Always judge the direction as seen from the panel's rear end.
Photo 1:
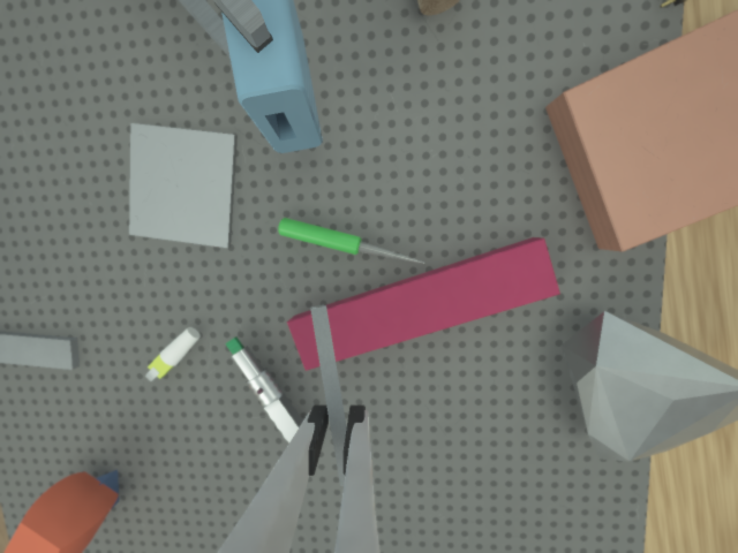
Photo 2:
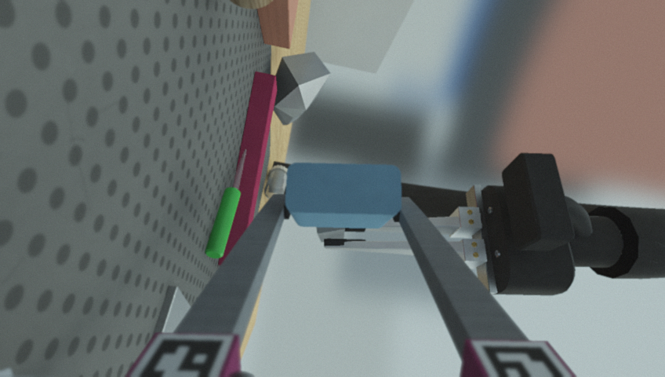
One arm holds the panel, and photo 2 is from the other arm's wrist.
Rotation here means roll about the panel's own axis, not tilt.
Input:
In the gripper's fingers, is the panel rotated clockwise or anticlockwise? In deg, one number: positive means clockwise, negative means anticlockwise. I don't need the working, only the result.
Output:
10.0

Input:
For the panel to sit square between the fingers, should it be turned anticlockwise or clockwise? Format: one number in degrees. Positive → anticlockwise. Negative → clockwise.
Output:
10.0

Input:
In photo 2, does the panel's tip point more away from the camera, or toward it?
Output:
Toward
